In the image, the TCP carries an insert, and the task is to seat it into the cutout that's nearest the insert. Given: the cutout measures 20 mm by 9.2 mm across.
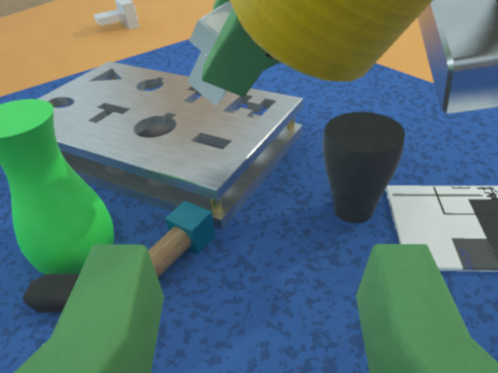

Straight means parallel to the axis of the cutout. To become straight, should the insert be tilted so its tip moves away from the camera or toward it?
It should be tilted so its tip moves toward the camera.
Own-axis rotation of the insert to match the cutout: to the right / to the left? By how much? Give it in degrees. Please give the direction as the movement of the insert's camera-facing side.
Left, 2°
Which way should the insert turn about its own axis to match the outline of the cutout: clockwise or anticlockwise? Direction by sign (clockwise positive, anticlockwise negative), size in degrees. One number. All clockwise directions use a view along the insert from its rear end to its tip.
2
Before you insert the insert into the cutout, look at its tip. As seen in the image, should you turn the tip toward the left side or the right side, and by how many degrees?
The right side, 26 degrees
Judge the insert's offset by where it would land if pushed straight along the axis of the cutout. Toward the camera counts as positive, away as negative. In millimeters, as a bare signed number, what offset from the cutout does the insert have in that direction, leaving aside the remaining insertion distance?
-3
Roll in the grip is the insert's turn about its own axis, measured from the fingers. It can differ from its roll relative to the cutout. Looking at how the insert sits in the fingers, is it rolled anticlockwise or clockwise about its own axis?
Clockwise
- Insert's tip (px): (204, 91)
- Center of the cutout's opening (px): (211, 140)
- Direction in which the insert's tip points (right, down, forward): [-0.45, 0.46, 0.77]
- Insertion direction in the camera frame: [0.05, 0.76, 0.65]
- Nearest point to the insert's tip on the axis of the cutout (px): (204, 93)
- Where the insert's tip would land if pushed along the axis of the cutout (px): (211, 138)
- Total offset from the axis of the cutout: 0.3 cm
